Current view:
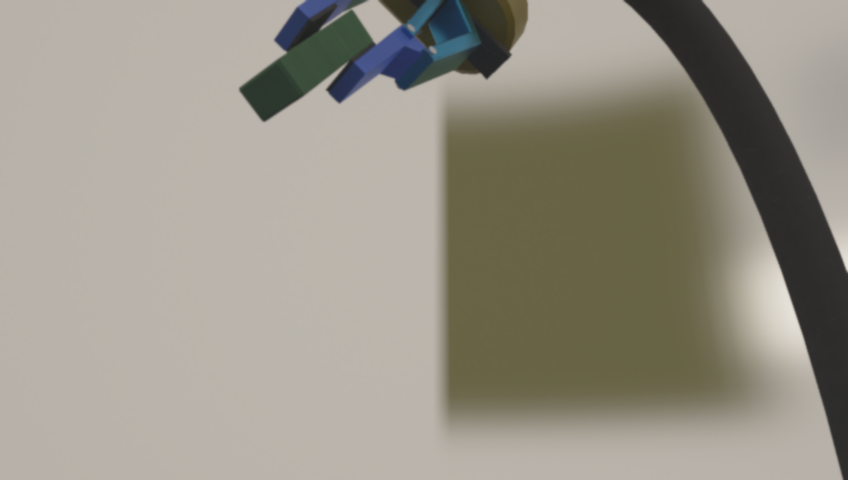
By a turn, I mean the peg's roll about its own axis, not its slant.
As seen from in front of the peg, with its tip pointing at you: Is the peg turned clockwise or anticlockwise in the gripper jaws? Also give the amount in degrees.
13.4° clockwise
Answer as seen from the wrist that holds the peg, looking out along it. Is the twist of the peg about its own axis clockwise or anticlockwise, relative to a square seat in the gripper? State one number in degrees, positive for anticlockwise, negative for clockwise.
13.4
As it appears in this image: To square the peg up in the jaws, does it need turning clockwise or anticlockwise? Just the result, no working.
Anticlockwise
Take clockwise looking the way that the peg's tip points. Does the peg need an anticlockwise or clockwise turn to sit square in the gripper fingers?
Clockwise
